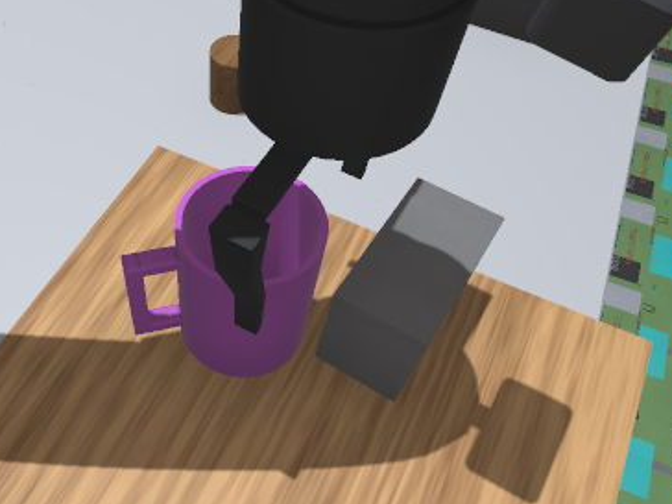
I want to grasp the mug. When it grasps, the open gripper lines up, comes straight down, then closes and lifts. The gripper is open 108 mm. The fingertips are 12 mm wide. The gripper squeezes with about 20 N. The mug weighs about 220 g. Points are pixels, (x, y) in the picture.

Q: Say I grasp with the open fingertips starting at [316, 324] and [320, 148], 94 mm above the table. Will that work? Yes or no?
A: No
